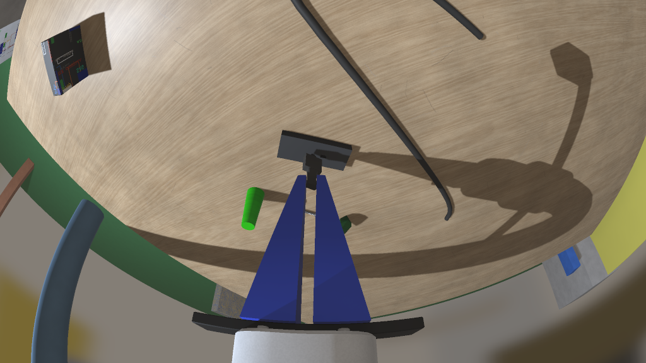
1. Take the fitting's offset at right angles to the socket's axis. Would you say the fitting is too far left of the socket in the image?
Yes

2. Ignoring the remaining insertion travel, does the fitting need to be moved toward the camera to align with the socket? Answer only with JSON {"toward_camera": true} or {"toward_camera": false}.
{"toward_camera": false}

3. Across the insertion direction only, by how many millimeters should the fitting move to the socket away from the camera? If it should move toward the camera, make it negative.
+3.4 mm

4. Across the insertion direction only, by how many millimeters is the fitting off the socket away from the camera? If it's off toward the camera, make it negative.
-3.4 mm
